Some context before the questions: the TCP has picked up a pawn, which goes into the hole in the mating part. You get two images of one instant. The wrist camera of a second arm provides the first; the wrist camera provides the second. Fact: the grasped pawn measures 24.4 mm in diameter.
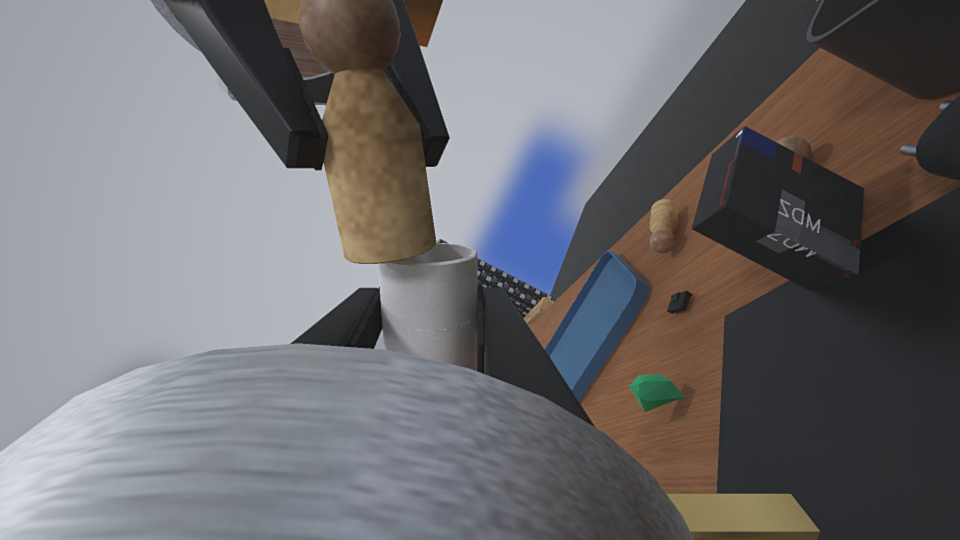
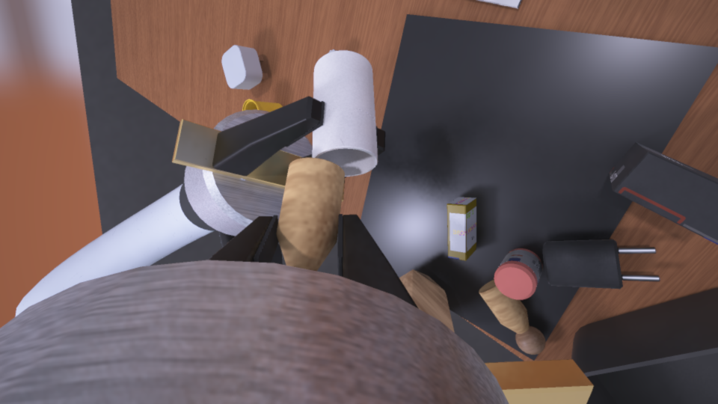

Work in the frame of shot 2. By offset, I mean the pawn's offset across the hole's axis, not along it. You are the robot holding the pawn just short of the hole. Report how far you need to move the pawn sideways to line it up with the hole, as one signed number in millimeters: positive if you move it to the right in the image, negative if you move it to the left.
+12.2 mm
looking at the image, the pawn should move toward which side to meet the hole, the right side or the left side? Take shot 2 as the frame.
the right side
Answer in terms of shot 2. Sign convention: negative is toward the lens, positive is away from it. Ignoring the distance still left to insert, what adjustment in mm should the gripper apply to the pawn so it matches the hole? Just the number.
-2.2
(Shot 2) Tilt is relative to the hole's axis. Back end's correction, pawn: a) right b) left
a
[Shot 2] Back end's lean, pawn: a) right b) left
b
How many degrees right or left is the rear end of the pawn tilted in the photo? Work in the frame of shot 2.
7.2° left.
